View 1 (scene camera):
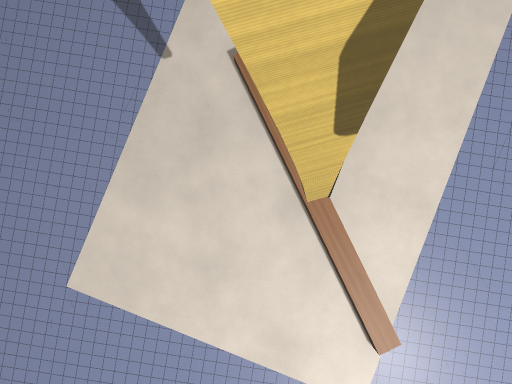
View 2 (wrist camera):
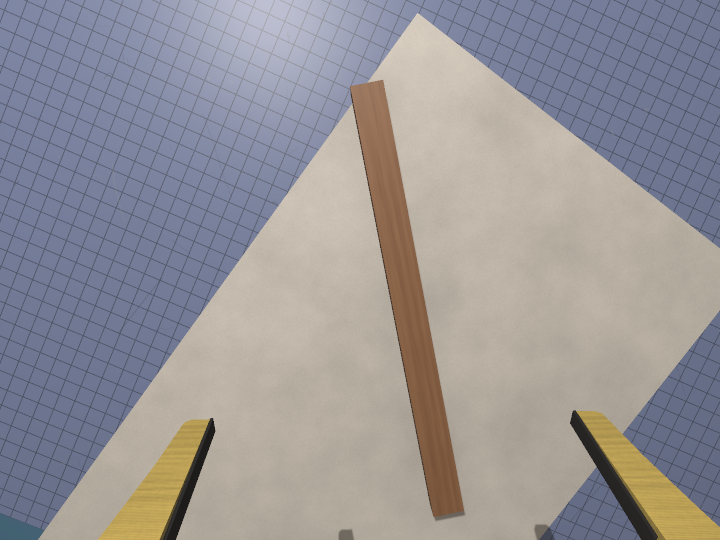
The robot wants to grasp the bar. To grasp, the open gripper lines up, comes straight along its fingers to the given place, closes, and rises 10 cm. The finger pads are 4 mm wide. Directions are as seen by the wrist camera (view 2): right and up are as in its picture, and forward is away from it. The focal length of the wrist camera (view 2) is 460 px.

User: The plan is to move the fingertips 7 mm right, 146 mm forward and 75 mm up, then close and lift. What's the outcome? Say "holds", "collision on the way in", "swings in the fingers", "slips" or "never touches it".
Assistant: holds

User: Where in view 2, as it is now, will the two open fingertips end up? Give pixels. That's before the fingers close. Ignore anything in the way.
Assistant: (307, 210) and (467, 207)
